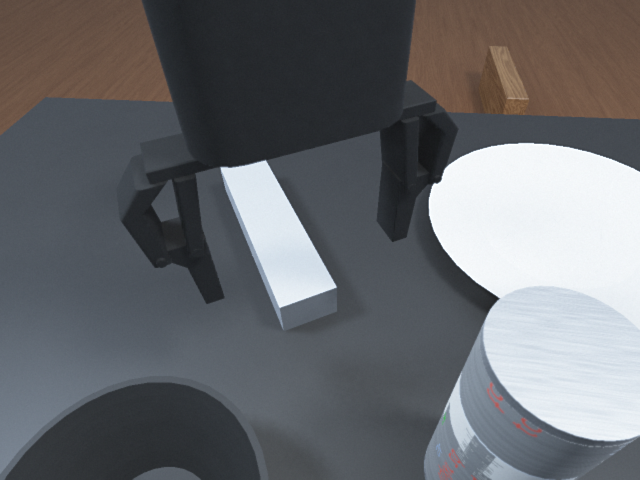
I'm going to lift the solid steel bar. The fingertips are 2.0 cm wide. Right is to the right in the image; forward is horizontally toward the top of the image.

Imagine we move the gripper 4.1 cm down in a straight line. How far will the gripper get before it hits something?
All the way
